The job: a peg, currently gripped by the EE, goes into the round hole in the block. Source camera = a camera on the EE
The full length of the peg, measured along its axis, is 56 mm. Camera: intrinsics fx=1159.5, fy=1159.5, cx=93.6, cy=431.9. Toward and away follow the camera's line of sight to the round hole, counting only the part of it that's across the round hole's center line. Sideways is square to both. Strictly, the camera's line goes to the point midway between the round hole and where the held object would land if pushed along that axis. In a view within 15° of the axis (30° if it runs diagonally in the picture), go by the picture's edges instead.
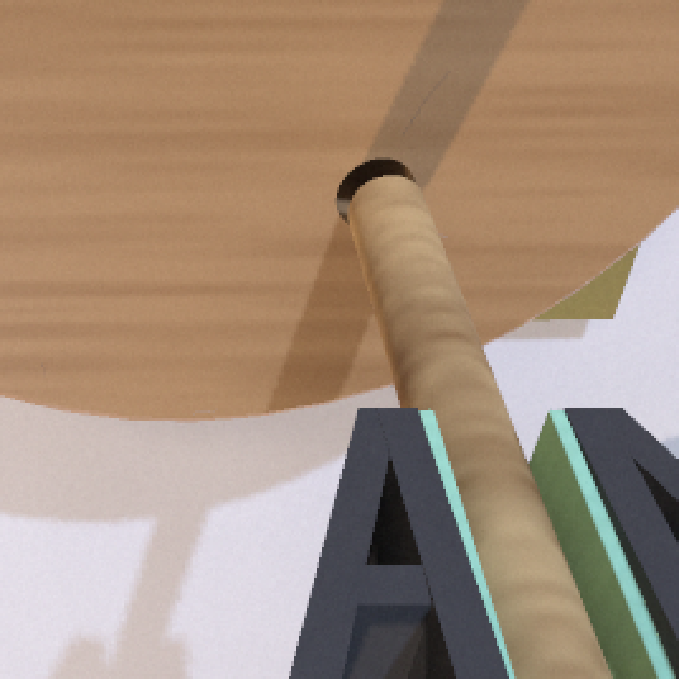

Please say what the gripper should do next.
Swing the peg's tail end 5° to the right and 3° further from the camera, pivoting on its tip. Move the peg 1 mm nearer to the camera. Then guide it straight in.
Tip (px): (386, 210)
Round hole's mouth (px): (375, 194)
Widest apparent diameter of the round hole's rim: 83 px
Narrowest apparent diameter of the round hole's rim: 67 px
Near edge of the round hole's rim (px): (359, 164)
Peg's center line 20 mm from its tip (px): (434, 356)
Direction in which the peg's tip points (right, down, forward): [0.03, -0.63, 0.77]
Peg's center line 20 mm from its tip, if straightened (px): (464, 357)
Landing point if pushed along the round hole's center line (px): (380, 199)
